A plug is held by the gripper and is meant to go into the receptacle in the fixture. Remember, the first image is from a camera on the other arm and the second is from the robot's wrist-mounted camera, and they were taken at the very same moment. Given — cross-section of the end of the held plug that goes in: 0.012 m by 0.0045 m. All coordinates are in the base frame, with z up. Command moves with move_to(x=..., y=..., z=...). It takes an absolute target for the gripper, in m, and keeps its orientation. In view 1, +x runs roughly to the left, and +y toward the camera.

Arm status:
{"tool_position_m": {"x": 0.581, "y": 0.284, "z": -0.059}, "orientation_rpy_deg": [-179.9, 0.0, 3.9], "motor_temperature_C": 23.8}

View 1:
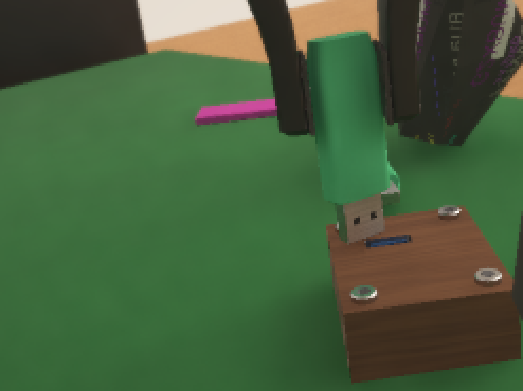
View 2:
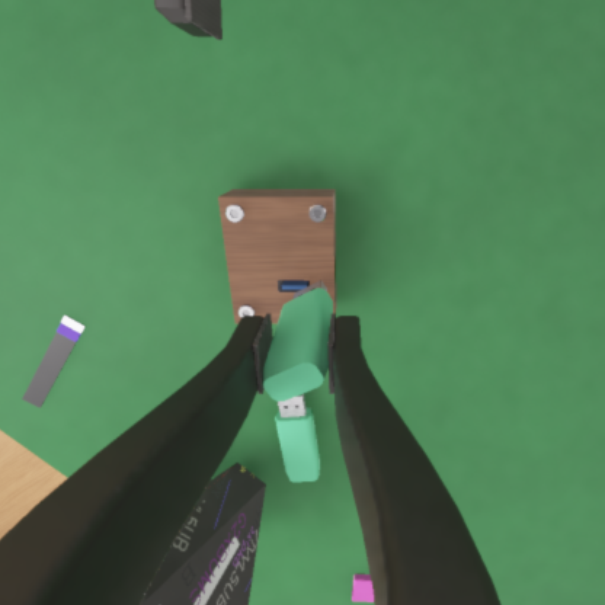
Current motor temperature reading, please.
23.8 C
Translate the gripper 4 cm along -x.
move_to(x=0.541, y=0.284, z=-0.059)
